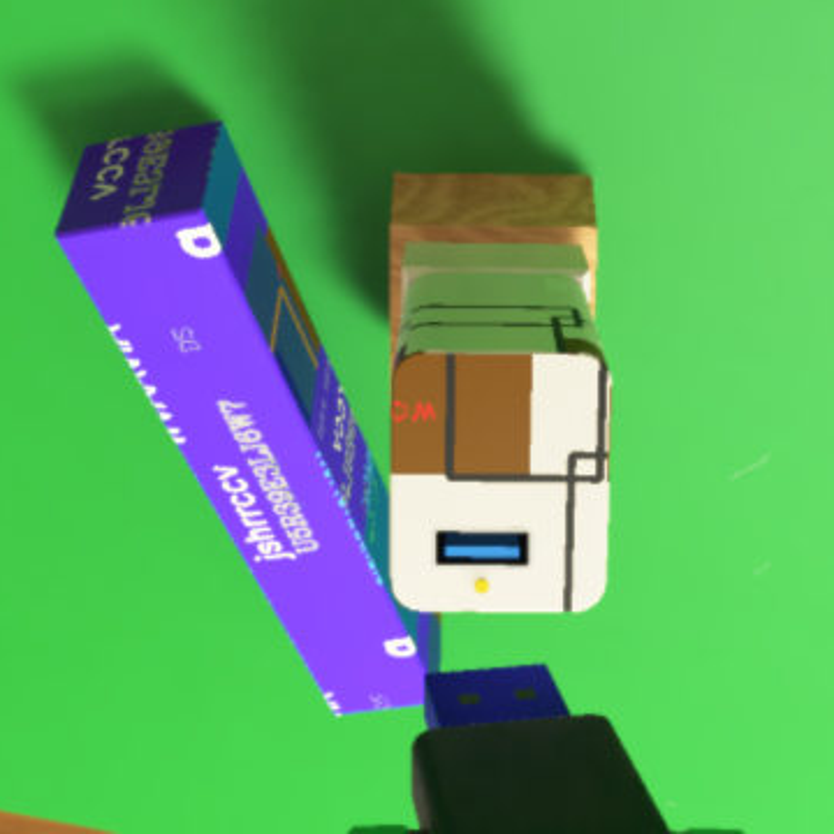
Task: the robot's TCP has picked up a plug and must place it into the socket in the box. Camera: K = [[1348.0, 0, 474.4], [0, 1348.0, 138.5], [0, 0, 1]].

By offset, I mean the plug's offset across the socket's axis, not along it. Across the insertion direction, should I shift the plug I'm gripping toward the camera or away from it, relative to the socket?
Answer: I should shift it away from the camera.
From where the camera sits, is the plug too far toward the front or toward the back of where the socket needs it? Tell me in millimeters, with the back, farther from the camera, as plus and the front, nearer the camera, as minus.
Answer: -8.7 mm
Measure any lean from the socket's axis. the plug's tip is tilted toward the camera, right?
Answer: no
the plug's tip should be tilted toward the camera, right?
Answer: yes
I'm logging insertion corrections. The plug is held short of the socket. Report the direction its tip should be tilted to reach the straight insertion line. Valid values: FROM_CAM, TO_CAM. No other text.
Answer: TO_CAM
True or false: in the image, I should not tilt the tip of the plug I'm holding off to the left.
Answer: True
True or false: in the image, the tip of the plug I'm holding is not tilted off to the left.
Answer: False
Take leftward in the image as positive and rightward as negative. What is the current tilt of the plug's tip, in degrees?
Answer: 10°
